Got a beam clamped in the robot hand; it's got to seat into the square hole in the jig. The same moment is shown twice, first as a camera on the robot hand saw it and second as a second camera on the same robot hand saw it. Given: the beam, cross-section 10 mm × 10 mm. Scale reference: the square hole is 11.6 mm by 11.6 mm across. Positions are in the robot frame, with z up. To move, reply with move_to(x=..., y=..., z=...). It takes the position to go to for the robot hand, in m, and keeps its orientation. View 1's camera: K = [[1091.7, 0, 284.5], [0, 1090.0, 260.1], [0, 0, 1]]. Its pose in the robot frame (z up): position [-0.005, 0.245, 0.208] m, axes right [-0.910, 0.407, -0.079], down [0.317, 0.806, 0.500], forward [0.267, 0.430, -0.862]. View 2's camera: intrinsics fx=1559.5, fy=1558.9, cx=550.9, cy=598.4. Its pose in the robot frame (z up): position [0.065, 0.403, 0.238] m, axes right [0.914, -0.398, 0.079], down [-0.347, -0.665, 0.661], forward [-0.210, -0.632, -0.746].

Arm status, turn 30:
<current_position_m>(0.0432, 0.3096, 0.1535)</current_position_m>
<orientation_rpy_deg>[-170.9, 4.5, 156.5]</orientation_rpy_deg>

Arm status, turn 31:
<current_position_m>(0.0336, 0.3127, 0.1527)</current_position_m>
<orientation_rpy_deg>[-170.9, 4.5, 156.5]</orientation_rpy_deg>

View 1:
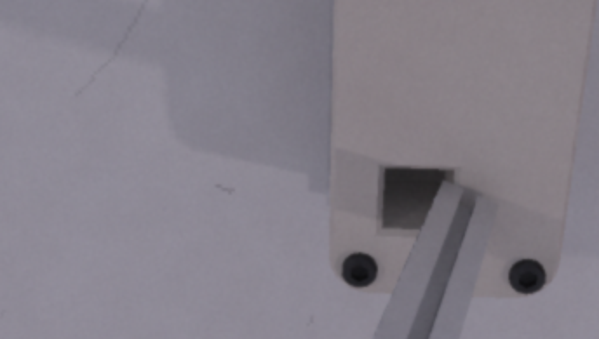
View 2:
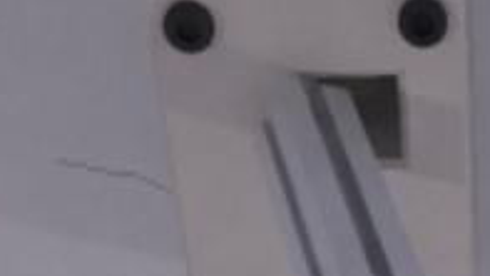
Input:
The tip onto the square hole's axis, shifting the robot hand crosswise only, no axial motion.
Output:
move_to(x=0.0393, y=0.3084, z=0.1527)
